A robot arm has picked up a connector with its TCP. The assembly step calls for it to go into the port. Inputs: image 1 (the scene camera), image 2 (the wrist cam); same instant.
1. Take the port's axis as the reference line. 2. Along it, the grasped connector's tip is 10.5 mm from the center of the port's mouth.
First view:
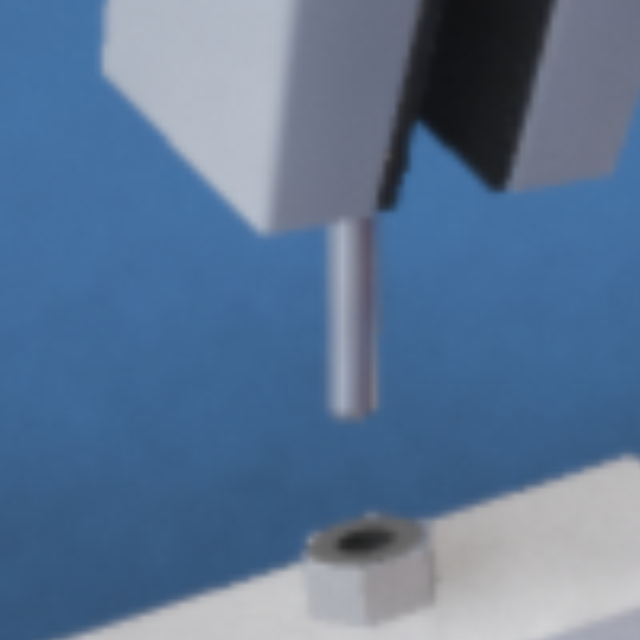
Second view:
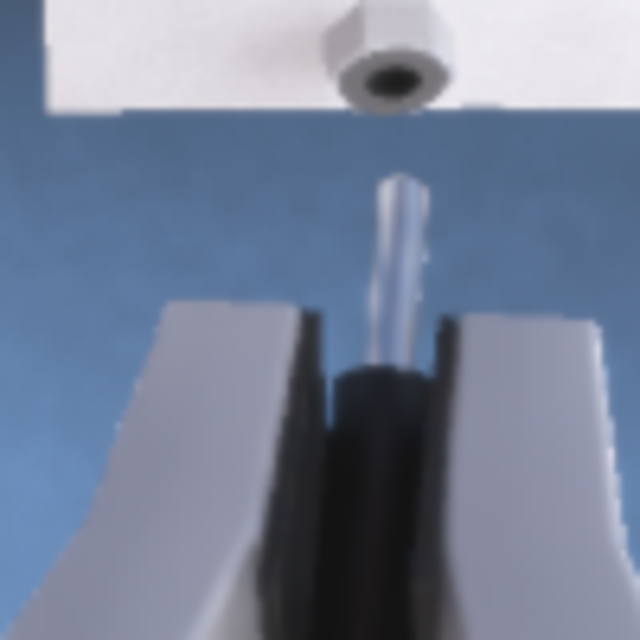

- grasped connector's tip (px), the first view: [352, 414]
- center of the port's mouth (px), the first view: [365, 541]
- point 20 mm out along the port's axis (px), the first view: [331, 290]
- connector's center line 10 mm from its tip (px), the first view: [352, 280]
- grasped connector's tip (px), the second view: [404, 185]
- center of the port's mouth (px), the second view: [393, 81]
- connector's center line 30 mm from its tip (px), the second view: [374, 539]
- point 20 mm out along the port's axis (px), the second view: [415, 293]
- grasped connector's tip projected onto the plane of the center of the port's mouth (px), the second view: [393, 77]
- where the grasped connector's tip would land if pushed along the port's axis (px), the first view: [369, 543]
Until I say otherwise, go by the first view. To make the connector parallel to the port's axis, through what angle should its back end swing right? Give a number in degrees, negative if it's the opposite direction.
-8
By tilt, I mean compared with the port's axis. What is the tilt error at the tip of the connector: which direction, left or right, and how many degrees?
Left, 8°
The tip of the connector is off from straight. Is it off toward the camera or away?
toward
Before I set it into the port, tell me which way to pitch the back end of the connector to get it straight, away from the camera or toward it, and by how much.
Toward the camera by 5°
